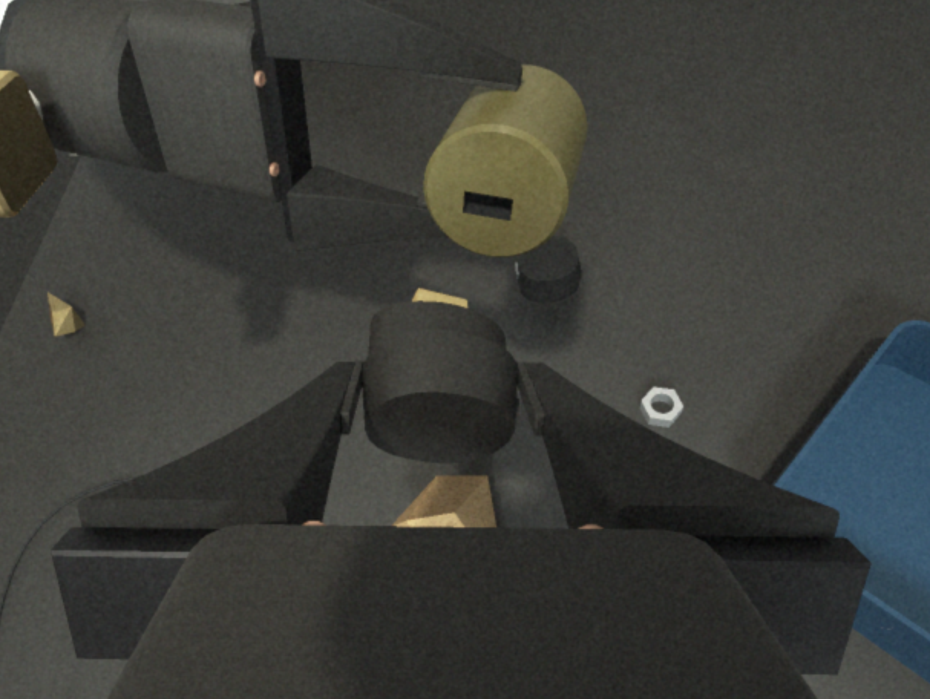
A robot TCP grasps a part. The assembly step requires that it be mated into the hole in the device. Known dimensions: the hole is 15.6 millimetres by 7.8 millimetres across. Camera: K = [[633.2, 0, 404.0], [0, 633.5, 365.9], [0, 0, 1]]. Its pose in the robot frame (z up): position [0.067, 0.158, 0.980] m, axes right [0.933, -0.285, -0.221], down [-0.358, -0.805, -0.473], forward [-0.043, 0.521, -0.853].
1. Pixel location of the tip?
(438, 301)
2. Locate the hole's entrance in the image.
(487, 206)
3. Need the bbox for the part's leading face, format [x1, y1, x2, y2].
[411, 288, 465, 313]
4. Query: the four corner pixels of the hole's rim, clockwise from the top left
(464, 190), (513, 199), (510, 221), (462, 212)
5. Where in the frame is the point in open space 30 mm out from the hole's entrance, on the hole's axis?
(463, 260)
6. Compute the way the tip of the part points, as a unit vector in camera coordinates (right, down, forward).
[0.02, -0.82, 0.58]
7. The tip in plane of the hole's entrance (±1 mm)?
no
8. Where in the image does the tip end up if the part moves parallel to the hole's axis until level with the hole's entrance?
(474, 222)
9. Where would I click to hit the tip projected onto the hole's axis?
(452, 285)
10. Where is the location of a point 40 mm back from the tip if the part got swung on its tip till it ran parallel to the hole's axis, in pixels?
(391, 404)
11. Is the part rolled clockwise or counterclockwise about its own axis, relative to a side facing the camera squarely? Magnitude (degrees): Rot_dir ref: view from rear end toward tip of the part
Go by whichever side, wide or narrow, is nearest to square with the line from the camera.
clockwise, 21°
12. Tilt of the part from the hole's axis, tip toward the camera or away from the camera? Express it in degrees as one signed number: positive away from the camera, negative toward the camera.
-4
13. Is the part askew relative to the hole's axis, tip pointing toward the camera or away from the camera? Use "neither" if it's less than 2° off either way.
toward
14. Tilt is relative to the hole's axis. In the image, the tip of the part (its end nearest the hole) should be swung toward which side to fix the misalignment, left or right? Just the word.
right
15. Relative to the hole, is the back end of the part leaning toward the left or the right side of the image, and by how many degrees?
Toward the right side, 19 degrees
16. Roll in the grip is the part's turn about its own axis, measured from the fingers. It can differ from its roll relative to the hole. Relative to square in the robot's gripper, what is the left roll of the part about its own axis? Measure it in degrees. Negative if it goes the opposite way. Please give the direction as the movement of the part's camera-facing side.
-19
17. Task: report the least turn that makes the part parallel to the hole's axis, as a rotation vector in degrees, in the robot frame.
[-12, 2, -15]
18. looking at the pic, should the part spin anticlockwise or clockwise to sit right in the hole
anticlockwise
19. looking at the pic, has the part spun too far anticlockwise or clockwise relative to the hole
clockwise
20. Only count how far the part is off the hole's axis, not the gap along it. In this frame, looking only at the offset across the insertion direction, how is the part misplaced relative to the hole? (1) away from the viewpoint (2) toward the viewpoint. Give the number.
1
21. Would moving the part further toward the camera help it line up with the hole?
Yes
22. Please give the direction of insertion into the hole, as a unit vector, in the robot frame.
[0.51, 0.80, -0.31]
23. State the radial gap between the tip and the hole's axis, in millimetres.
8 mm
